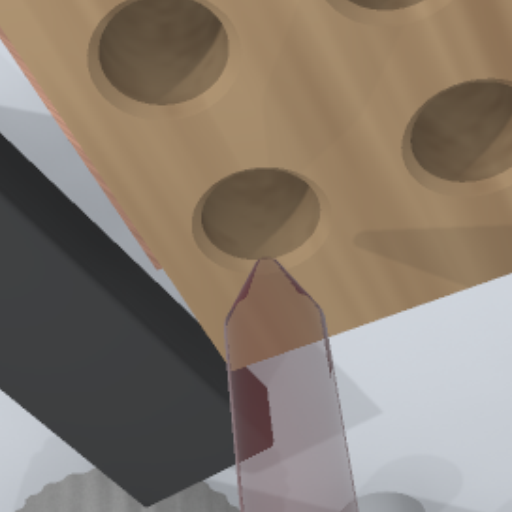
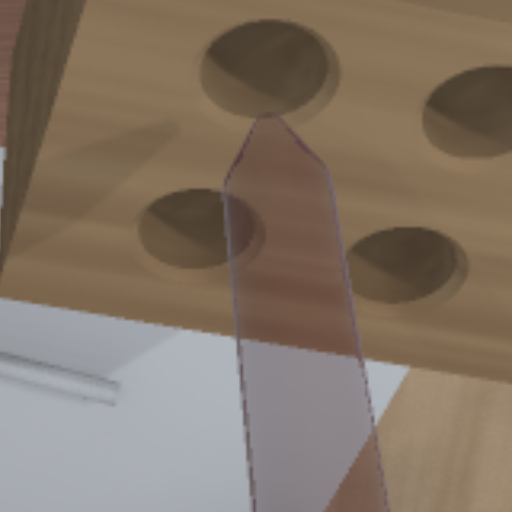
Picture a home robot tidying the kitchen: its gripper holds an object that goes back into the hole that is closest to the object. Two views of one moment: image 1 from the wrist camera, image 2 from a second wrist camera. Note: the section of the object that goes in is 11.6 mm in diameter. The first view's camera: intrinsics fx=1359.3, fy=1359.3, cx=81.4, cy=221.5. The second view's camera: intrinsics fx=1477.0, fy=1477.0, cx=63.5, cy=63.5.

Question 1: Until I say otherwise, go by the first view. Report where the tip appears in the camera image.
(266, 265)

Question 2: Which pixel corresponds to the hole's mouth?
(261, 222)

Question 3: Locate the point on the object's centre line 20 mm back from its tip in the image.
(282, 389)

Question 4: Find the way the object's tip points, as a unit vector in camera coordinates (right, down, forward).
[0.02, -0.64, 0.76]

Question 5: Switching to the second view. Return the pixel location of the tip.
(268, 121)

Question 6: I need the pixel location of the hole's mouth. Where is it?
(264, 78)

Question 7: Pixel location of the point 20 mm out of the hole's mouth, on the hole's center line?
(280, 203)

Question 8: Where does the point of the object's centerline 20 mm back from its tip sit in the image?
(286, 256)

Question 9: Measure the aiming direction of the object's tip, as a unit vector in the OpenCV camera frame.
[0.02, -0.64, 0.76]

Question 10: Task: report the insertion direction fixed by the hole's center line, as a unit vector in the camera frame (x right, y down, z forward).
[0.02, -0.65, 0.76]

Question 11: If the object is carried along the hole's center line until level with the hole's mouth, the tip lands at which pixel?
(262, 76)

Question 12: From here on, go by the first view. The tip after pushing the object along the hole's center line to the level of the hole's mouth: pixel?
(261, 224)
